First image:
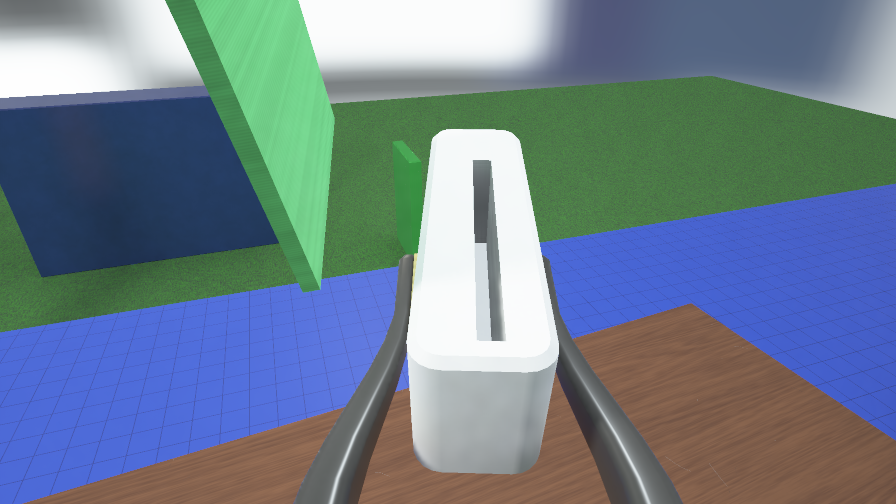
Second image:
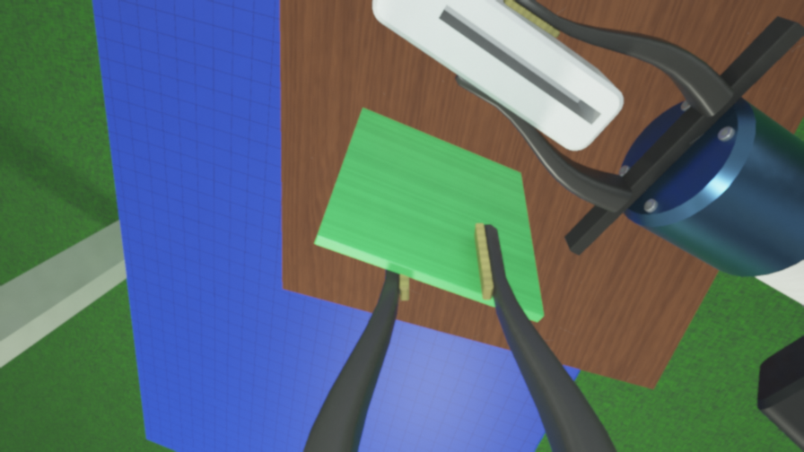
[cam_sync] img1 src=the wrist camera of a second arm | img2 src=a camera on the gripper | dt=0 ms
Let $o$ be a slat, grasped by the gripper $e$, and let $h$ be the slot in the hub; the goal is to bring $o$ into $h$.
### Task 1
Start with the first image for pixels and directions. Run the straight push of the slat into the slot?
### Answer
Not yet. Tilt the slat's back end 8° to the right and 6° further from the camera, pivoting on its leading end. Twist it 8° clockwise, as seen from its back end. Move the slat 32 mm to the right and 11 mm nearer to the camera. Then push it straight in.
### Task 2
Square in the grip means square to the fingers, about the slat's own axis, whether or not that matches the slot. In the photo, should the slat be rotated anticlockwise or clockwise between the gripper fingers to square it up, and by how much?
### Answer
It should be rotated 24° anticlockwise between the fingers.
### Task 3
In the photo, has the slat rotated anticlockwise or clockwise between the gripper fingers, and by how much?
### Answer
It has rotated 24° clockwise between the fingers.
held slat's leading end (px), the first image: (322, 188)
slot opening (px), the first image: (485, 229)
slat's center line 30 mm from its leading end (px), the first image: (268, 40)
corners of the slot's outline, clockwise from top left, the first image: (472, 159), (491, 160), (506, 341), (476, 340)
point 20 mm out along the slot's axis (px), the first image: (491, 133)
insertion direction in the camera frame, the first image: [0.00, 0.80, 0.60]
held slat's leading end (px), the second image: (442, 144)
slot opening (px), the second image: (522, 67)
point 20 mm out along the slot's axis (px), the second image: (528, 84)
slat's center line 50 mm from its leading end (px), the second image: (435, 247)
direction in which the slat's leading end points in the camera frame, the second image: [0.10, -0.65, 0.75]
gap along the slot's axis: 4 mm
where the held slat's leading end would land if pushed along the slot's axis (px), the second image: (443, 139)
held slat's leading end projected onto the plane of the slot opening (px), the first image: (325, 207)
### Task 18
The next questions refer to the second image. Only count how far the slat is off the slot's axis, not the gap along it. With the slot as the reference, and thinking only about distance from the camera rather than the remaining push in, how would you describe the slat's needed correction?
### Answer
Closer to the camera
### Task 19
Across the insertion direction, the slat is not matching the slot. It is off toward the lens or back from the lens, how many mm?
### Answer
Back from the lens, 22 mm.
